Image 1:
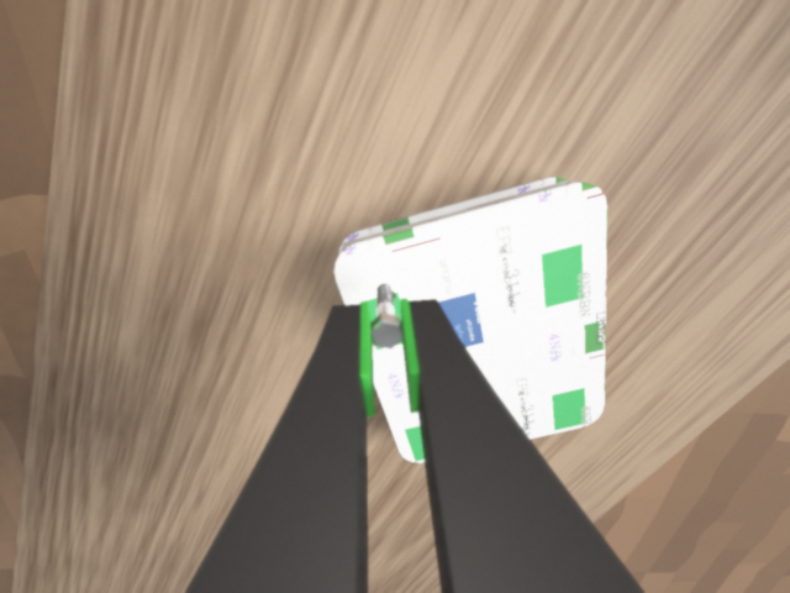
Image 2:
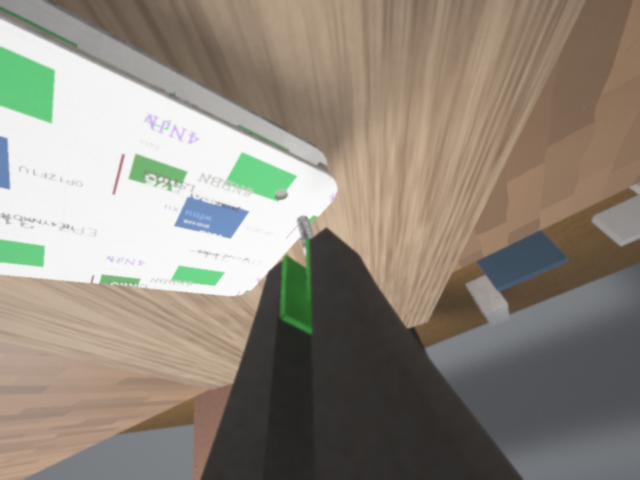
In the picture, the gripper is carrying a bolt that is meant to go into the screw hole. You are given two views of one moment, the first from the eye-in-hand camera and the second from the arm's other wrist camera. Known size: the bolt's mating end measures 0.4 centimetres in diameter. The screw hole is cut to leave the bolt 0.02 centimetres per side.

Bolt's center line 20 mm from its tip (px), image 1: (386, 330)

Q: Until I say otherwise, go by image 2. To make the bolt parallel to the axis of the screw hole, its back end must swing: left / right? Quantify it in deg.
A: 0 degrees
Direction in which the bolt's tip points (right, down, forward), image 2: [-0.24, -0.77, 0.60]
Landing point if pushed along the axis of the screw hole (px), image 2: (296, 201)
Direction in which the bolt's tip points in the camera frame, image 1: [-0.04, -0.42, 0.91]
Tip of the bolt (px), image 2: (302, 218)
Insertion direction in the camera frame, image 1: [-0.04, -0.42, 0.91]
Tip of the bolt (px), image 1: (384, 289)
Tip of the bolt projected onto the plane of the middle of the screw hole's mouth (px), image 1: (383, 278)

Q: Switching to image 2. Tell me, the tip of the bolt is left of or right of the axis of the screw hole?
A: Right

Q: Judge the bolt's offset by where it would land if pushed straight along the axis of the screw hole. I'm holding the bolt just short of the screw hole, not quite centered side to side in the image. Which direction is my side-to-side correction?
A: Leftward.
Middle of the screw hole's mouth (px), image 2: (281, 195)
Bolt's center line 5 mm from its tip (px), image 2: (305, 231)
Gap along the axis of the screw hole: 7.8 mm
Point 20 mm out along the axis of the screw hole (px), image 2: (294, 246)

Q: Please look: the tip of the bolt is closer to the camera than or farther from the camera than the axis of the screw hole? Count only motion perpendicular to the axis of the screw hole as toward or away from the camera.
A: Farther

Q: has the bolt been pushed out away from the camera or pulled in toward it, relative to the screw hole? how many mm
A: pushed out away from the camera, 4.1 mm
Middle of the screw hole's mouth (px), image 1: (388, 296)
